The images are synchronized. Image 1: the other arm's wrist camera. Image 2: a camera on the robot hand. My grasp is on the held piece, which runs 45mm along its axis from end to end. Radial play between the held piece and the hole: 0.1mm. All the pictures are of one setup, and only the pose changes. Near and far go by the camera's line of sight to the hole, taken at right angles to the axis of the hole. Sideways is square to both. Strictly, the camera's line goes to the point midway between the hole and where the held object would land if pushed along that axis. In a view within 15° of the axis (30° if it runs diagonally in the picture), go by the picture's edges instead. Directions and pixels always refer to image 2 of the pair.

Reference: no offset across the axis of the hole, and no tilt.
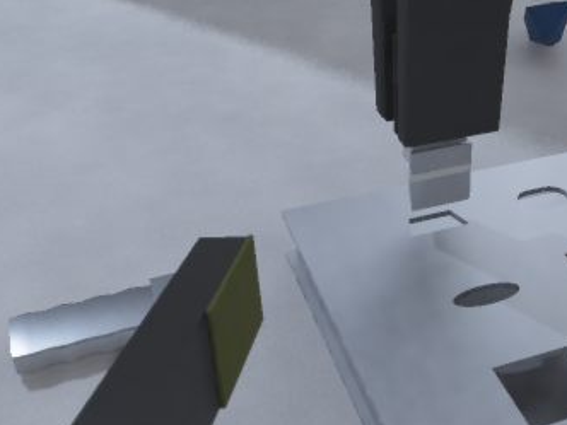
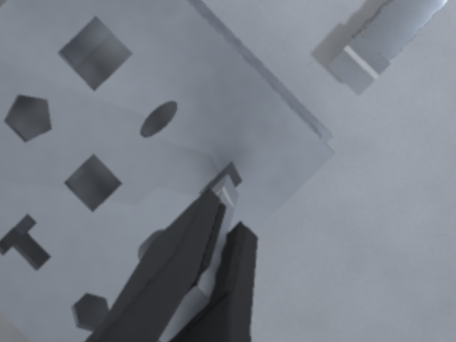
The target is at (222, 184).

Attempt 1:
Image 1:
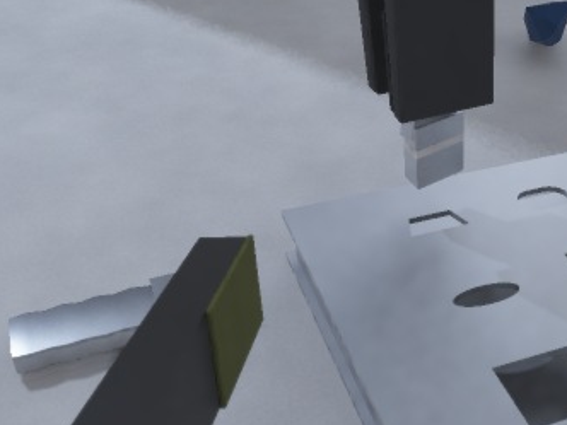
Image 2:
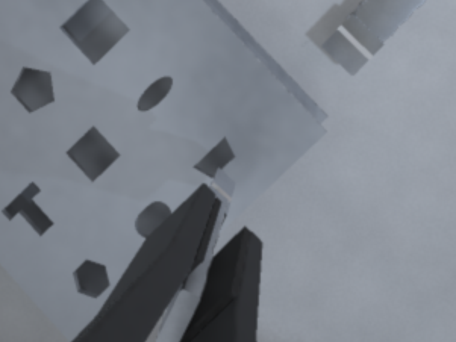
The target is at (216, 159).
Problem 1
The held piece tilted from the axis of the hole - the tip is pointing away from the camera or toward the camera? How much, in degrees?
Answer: Toward, 2°

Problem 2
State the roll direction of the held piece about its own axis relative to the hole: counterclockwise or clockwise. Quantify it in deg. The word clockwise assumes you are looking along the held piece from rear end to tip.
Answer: Counterclockwise, 20°

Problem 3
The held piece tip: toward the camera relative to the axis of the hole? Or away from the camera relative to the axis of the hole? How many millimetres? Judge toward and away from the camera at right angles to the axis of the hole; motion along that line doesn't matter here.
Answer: Away, 3.3 mm
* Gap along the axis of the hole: 9.4 mm

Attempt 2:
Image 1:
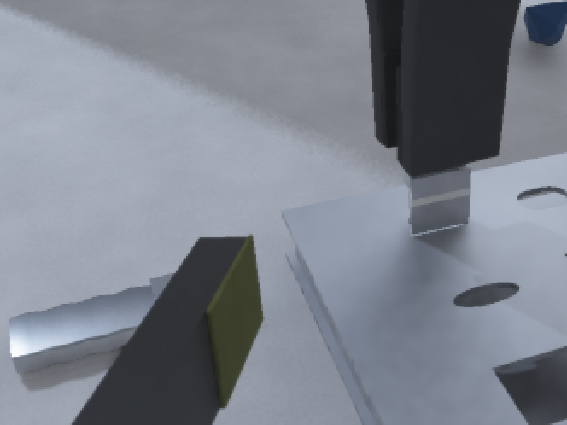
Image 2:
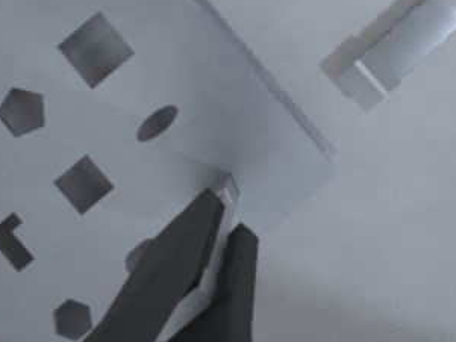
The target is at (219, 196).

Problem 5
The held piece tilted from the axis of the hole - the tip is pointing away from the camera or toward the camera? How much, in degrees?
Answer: 0°

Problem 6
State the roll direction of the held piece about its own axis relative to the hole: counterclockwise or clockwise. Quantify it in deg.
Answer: 0°

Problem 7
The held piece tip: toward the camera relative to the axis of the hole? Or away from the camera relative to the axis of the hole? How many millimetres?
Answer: 0.0 mm
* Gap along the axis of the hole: 0.2 mm

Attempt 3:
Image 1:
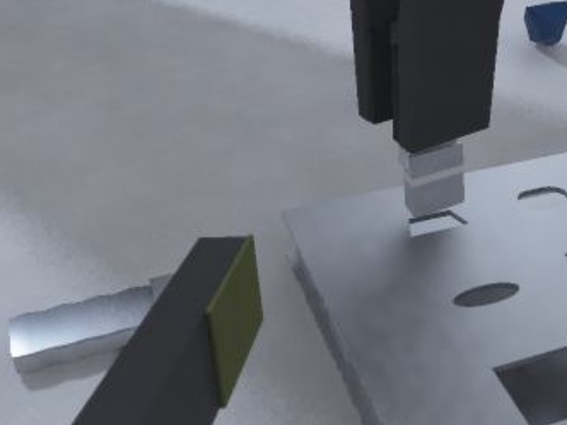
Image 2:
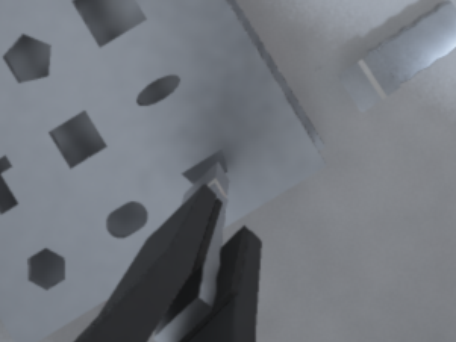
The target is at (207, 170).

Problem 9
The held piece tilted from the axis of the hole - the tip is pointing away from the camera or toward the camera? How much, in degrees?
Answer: Toward, 6°

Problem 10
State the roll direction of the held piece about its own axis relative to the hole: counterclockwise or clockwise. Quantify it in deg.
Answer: Counterclockwise, 13°

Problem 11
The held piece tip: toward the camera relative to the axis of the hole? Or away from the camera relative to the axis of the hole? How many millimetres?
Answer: Away, 1.7 mm
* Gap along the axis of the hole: 3.0 mm

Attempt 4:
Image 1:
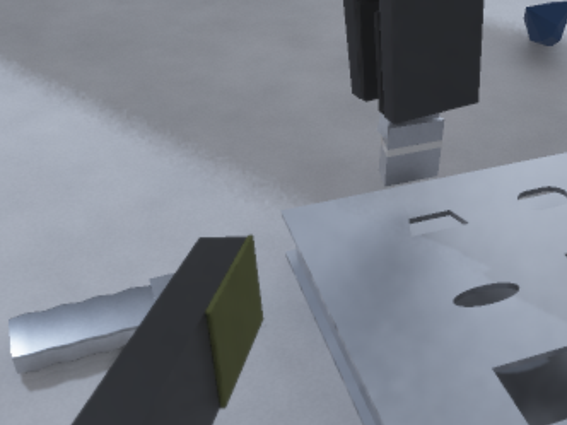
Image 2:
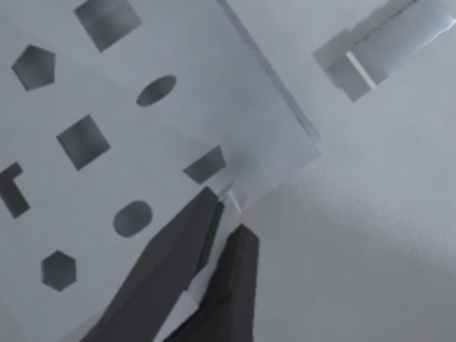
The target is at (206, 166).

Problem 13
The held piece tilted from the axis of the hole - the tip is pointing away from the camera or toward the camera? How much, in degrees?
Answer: Toward, 5°

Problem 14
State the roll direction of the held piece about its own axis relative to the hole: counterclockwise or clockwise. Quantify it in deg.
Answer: Counterclockwise, 9°

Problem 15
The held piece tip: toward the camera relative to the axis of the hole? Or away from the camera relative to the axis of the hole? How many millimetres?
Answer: Away, 1.5 mm
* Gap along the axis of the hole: 8.4 mm

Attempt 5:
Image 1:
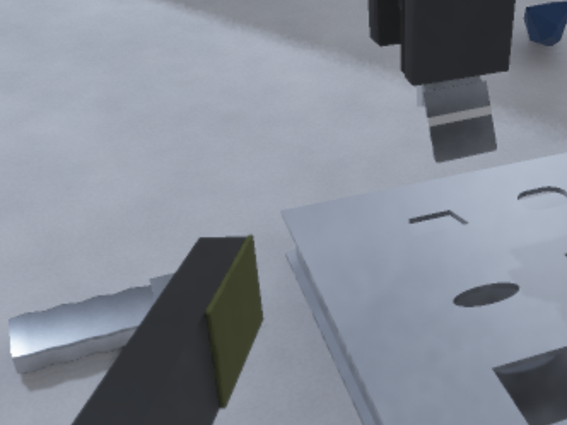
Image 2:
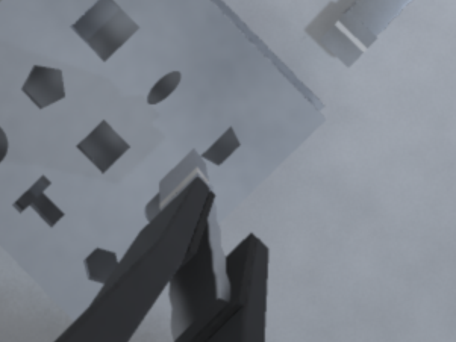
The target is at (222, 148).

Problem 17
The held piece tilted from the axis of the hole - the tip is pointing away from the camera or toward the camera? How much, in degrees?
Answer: Toward, 9°

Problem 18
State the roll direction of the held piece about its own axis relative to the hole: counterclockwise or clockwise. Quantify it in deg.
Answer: 0°

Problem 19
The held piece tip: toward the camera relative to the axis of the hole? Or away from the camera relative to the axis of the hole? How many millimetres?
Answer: Toward, 0.6 mm
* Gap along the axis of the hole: 22.4 mm
